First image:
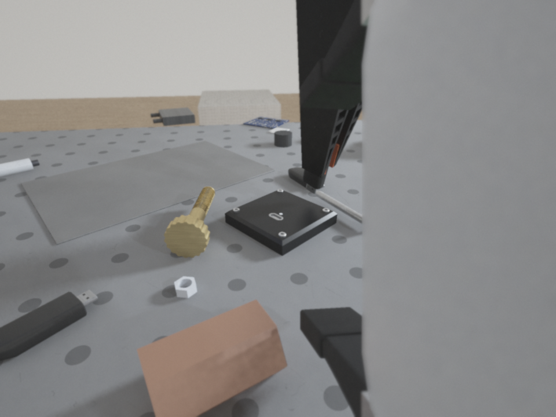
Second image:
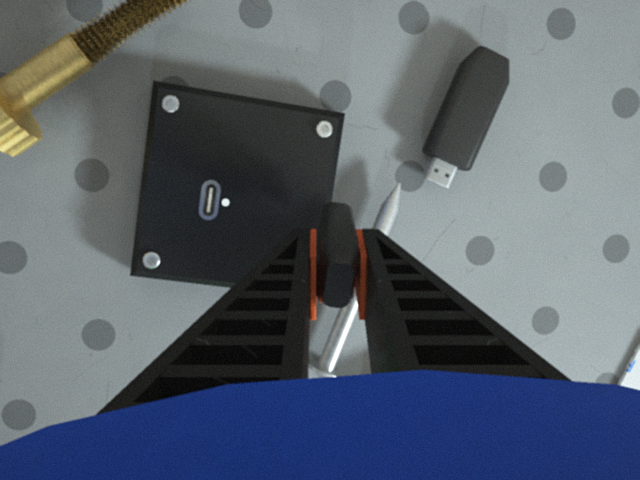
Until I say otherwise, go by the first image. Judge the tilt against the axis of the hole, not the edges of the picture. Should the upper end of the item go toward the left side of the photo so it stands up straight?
Yes
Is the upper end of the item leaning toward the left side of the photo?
No
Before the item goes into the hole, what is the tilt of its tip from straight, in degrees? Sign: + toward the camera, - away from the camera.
-14°
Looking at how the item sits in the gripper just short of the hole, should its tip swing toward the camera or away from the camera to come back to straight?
Its tip should swing 14° toward the camera.
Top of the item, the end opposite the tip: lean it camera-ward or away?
Away
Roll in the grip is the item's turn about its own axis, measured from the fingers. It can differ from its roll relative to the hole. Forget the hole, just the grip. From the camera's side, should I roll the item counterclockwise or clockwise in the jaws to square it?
counterclockwise
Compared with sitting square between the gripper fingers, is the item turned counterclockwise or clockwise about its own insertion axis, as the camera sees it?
Clockwise
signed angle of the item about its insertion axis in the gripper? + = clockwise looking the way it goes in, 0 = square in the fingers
+7°
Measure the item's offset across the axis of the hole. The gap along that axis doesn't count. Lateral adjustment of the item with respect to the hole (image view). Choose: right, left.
Left
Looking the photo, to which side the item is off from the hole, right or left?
Right
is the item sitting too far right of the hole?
yes
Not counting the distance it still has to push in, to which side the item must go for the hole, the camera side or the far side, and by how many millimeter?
To the camera side, 24.9 mm.
